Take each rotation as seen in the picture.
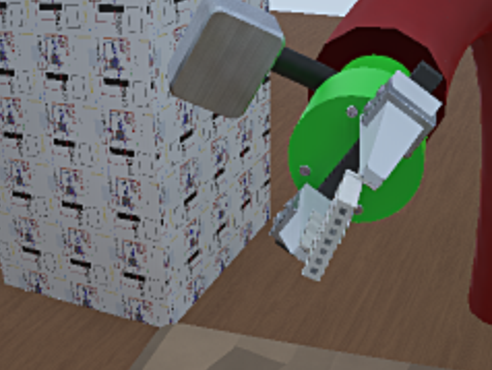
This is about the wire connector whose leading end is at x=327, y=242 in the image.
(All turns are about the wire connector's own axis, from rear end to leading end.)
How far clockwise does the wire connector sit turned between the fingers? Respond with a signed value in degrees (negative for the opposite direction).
-13
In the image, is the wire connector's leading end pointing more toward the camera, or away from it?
Toward
